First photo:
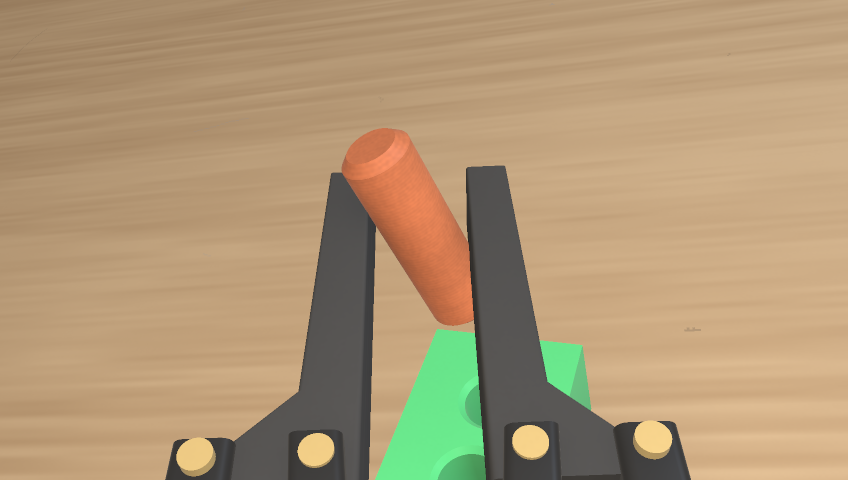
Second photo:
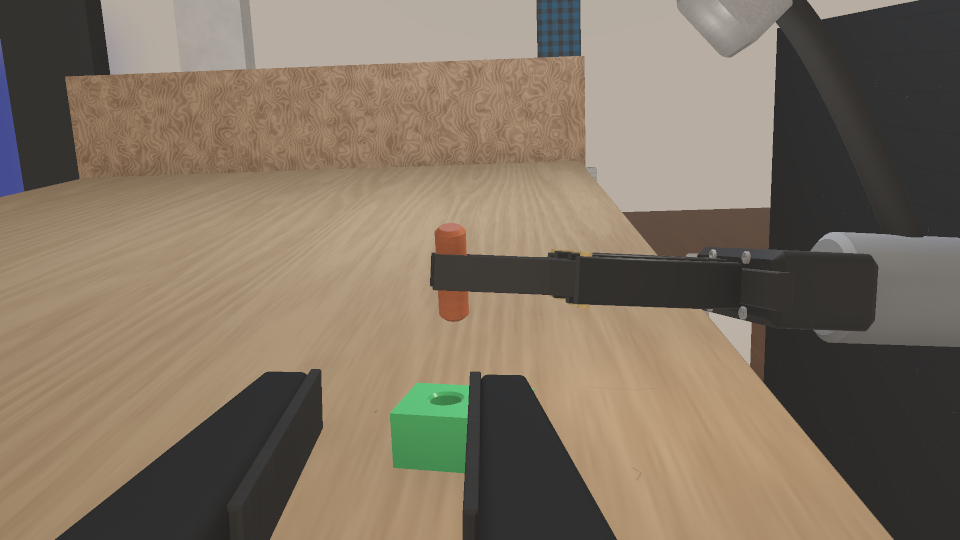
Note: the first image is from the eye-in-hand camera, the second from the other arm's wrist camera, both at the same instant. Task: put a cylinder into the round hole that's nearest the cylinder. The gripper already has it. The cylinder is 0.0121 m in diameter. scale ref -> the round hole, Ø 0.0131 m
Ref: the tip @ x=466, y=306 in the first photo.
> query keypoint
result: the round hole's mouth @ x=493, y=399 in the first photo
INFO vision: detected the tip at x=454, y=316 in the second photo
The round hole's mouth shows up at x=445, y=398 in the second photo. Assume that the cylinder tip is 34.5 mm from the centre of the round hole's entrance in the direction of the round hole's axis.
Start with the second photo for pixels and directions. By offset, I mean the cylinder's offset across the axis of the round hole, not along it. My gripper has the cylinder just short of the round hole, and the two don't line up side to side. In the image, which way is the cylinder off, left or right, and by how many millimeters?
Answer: Right, 5 mm
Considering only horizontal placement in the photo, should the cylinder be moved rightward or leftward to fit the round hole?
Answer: It should be moved leftward.
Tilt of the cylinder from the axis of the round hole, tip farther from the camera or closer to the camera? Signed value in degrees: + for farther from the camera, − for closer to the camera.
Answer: 12
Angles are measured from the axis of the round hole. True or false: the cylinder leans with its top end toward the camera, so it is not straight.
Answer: True
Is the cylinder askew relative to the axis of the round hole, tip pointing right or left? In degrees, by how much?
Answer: 0 deg
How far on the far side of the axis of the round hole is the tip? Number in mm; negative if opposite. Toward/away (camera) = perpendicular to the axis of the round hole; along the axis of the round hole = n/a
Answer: 0
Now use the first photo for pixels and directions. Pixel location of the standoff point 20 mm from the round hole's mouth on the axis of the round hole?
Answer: x=477, y=337
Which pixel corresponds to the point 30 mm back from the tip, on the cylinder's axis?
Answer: x=395, y=187
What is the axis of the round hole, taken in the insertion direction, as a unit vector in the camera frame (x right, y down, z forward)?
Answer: [0.21, 0.74, 0.64]
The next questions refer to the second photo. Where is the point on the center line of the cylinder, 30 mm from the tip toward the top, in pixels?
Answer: x=451, y=248
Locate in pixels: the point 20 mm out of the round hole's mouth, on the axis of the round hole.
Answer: x=443, y=351
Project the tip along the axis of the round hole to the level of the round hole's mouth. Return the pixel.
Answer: x=458, y=397
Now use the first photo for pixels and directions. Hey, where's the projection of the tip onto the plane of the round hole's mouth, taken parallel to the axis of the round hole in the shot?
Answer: x=495, y=418
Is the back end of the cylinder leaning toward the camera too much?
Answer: No
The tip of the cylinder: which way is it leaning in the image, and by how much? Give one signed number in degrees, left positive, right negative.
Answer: -12°
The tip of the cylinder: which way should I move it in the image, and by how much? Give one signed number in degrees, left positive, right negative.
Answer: 12°
